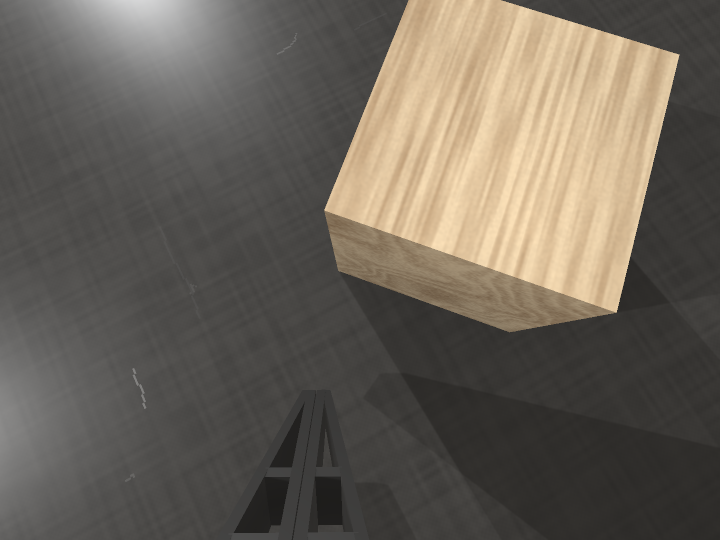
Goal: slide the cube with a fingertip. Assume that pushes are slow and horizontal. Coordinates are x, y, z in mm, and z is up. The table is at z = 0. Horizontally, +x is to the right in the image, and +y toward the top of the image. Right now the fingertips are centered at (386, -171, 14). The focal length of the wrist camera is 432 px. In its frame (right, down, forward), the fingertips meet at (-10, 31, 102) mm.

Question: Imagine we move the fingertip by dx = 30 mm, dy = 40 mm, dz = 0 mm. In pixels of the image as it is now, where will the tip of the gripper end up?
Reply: (435, 236)

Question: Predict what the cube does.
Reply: It slides along with almost no turn.
